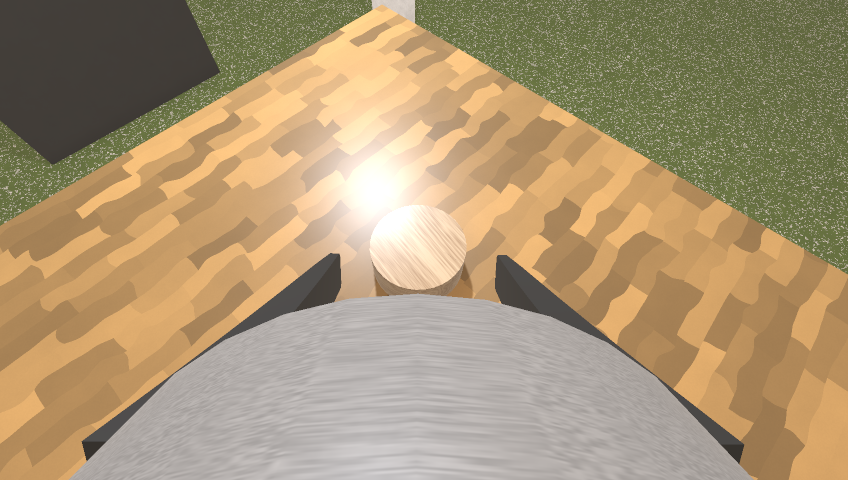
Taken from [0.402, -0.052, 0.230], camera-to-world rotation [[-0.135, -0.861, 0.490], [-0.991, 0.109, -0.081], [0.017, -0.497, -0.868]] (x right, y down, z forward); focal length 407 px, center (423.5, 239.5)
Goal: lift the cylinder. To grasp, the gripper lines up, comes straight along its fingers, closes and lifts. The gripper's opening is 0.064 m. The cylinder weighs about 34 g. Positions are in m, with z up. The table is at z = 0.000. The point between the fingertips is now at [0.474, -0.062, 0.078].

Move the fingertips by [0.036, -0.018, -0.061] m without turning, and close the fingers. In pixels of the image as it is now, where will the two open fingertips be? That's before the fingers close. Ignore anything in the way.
[386, 256] and [495, 257]

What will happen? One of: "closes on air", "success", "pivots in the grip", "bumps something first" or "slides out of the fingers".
bumps something first

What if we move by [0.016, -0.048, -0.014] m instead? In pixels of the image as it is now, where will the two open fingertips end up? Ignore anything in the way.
[447, 239] and [582, 240]

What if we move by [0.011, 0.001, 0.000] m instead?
[337, 246] and [487, 248]

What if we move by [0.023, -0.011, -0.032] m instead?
[370, 254] and [495, 256]

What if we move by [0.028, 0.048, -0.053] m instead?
[267, 276] and [383, 277]

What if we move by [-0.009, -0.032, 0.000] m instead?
[421, 279] and [577, 281]

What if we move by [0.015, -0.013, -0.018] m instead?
[374, 255] and [509, 256]

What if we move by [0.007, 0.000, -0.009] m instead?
[343, 264] and [488, 265]

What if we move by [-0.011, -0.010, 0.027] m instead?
[357, 260] and [543, 262]
